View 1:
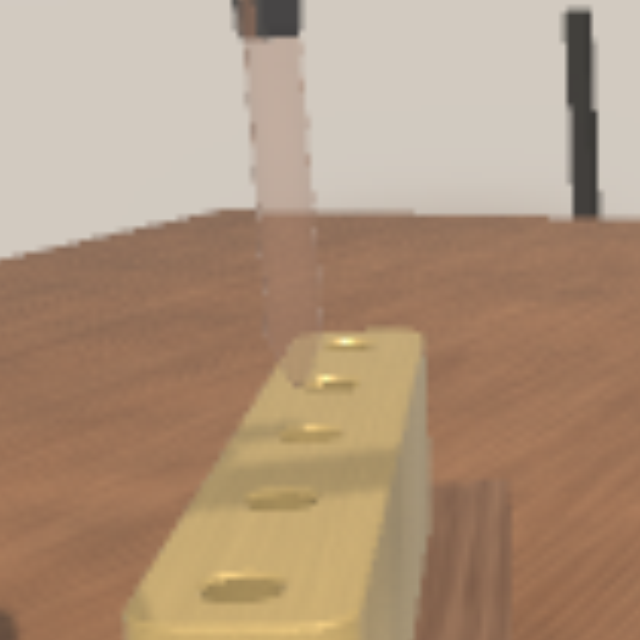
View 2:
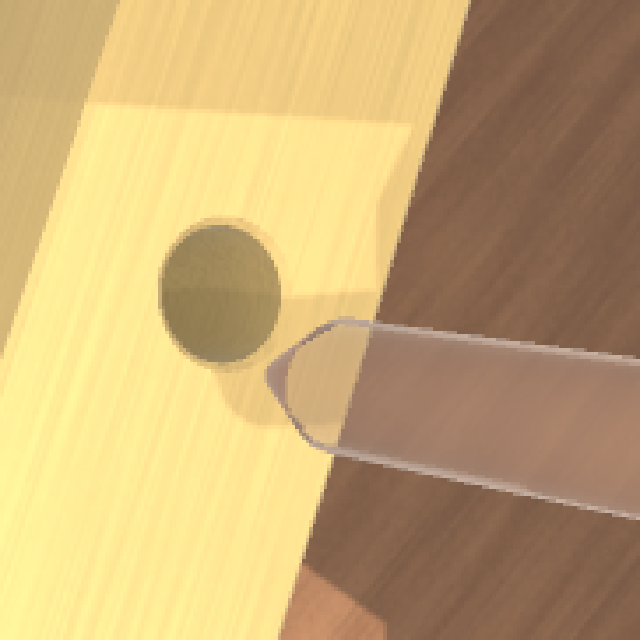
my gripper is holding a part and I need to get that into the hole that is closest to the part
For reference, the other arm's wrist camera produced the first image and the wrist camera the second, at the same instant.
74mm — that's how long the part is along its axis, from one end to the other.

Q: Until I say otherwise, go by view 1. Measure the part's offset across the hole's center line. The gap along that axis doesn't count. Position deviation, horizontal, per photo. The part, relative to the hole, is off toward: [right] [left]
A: Left
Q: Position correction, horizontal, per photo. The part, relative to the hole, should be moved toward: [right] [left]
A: Right
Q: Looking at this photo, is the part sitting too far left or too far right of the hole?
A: It's sitting too far left.
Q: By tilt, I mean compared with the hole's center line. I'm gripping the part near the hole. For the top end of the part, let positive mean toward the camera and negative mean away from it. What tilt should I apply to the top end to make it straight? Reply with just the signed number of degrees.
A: 5
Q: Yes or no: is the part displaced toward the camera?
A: No
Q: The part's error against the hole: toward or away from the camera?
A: Away
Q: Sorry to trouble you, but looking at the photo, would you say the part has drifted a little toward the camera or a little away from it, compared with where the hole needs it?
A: away
